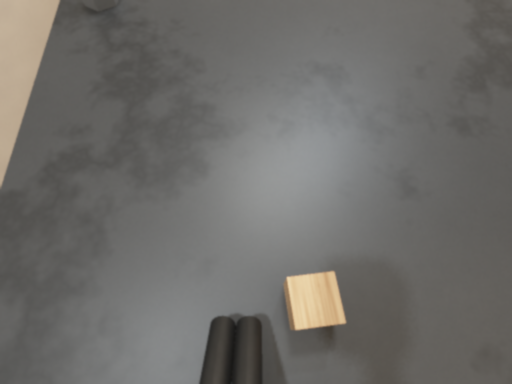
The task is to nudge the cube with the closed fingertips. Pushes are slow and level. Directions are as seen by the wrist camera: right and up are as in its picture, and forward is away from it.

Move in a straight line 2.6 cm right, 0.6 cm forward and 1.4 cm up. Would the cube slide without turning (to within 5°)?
No
